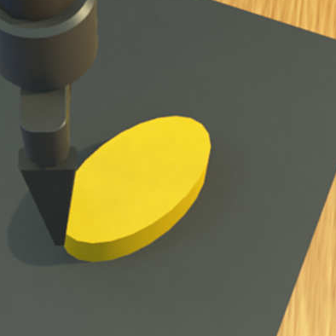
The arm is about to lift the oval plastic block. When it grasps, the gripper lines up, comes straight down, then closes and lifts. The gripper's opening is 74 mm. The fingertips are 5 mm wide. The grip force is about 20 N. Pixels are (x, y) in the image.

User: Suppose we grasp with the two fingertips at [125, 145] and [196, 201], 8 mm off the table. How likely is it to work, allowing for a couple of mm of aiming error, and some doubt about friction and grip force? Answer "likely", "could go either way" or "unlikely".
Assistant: likely
